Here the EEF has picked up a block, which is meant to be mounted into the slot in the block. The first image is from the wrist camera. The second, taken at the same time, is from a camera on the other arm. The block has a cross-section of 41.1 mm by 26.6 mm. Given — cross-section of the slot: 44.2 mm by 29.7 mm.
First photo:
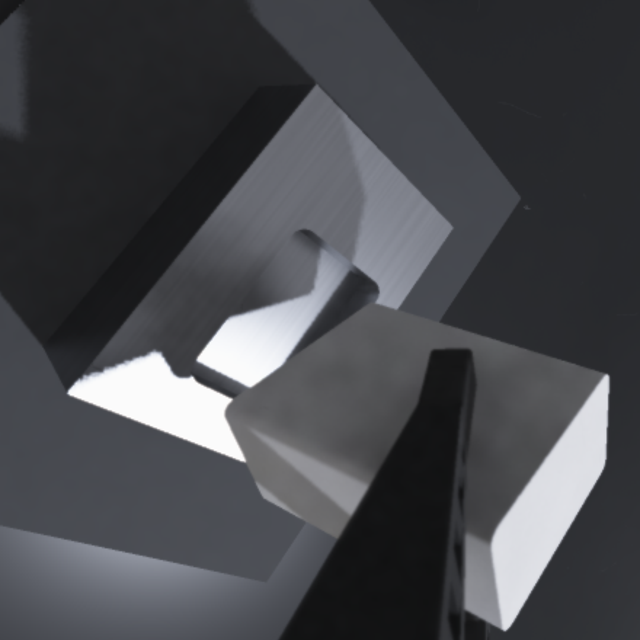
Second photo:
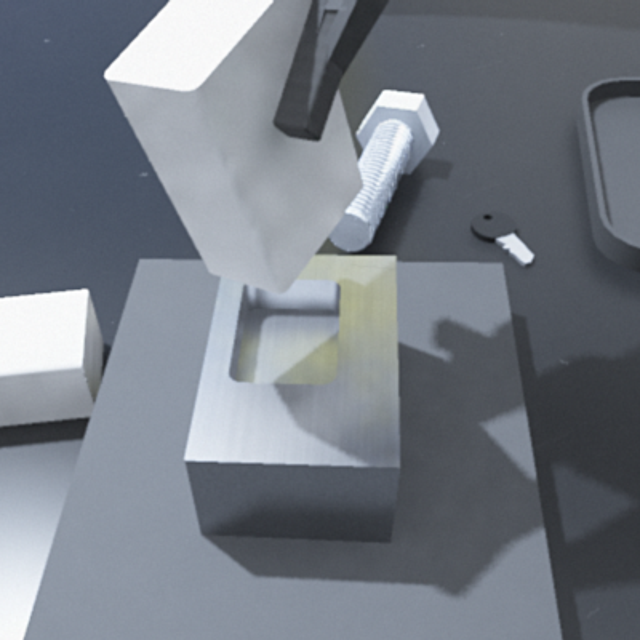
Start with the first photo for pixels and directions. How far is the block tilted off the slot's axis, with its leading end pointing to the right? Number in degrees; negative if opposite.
-16
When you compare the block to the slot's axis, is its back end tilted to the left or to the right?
right
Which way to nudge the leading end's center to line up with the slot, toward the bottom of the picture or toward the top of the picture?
up
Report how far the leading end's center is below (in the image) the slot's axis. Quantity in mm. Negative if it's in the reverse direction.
6.3
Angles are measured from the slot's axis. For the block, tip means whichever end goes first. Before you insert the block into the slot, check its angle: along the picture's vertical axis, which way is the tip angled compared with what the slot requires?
Up
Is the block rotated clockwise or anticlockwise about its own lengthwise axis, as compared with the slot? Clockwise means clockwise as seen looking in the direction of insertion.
clockwise
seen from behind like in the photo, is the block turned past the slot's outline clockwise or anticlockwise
clockwise
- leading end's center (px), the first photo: [323, 395]
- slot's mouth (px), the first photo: [294, 328]
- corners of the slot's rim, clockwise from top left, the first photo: [301, 222], [384, 289], [289, 426], [183, 377]
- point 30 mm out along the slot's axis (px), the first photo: [354, 363]
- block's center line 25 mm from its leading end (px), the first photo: [413, 433]
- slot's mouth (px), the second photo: [287, 328]
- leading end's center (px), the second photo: [286, 227]
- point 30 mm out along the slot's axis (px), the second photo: [283, 239]
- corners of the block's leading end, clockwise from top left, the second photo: [288, 166], [367, 182], [284, 296], [205, 272]
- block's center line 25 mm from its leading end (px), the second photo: [255, 150]
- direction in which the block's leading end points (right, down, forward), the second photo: [0.31, 0.49, 0.81]
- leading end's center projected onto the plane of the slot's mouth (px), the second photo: [289, 307]
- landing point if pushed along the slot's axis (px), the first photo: [272, 359]
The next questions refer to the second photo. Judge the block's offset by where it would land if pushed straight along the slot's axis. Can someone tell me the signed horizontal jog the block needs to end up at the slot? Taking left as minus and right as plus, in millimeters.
-1.0 mm
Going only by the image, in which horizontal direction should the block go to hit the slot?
Leftward
